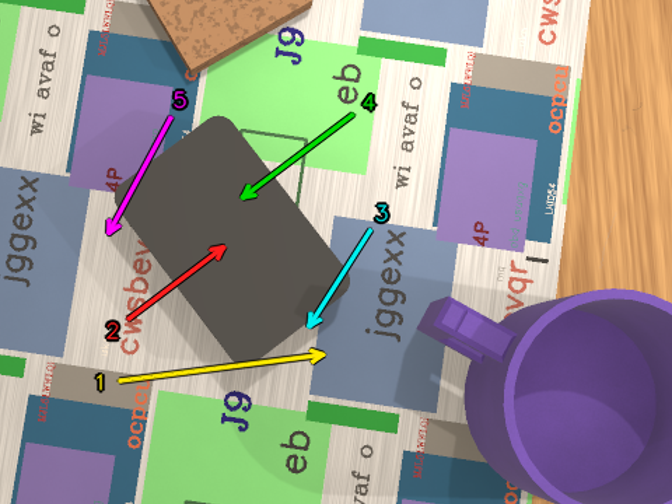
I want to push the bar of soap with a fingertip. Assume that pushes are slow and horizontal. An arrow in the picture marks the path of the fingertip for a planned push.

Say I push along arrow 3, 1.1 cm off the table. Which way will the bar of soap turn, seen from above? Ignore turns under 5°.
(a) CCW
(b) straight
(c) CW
c
